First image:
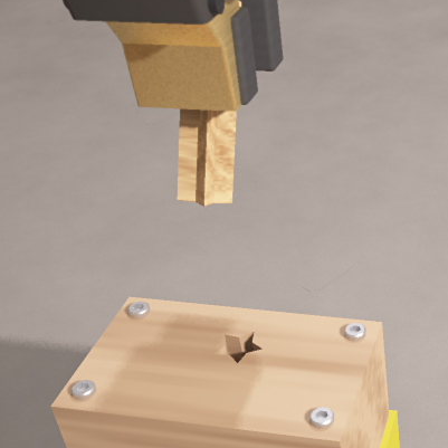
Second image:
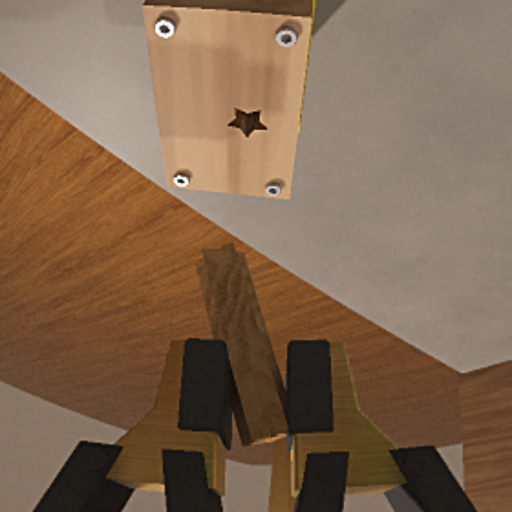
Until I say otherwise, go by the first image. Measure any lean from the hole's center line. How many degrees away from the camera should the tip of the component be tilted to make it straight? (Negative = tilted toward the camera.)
17°
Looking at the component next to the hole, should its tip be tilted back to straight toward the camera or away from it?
Its tip should be tilted back away from the camera.
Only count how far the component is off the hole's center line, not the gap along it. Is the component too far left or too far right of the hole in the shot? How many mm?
Left, 0.8 mm
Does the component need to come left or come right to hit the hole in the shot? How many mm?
Right, 0.8 mm
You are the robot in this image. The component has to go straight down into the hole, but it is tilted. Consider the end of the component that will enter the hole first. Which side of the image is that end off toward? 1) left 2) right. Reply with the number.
1
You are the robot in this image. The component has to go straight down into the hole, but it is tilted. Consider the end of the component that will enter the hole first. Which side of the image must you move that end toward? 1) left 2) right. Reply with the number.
2
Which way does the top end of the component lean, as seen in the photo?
Right
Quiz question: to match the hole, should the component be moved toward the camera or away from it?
Away from it
